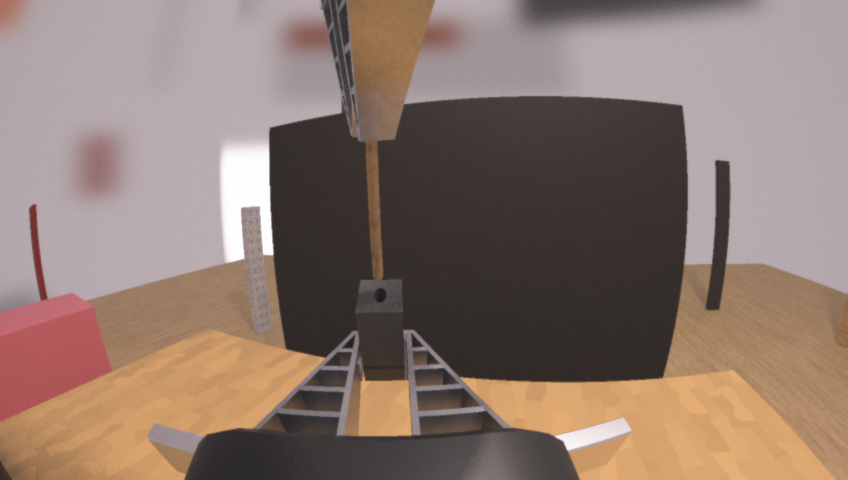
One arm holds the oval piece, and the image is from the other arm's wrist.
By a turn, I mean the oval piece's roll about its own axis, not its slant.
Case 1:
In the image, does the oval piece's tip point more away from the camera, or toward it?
Away
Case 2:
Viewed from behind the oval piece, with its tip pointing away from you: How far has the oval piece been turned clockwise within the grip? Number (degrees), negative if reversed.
+17
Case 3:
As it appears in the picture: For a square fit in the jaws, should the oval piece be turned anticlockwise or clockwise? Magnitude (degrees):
Anticlockwise, 17°
